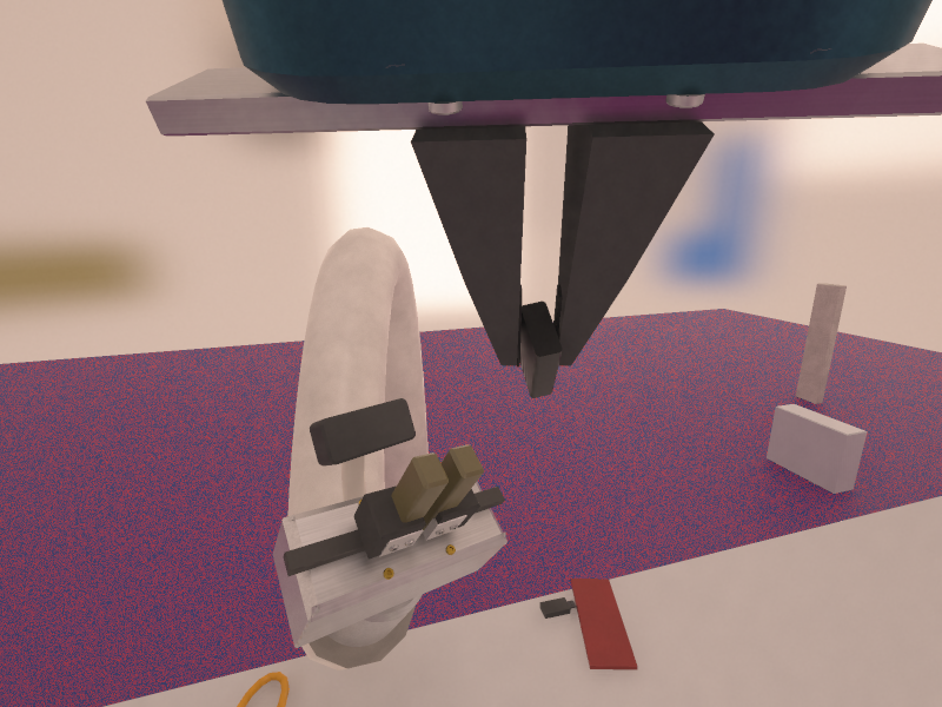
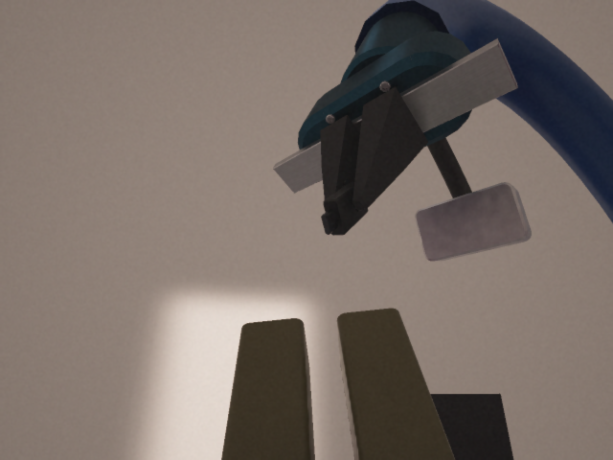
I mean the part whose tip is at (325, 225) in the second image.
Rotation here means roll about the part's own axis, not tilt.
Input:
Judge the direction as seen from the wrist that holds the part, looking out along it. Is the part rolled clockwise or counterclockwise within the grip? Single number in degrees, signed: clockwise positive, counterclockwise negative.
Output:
-14

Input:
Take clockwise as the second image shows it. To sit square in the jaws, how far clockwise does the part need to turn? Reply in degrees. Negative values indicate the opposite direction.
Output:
-14
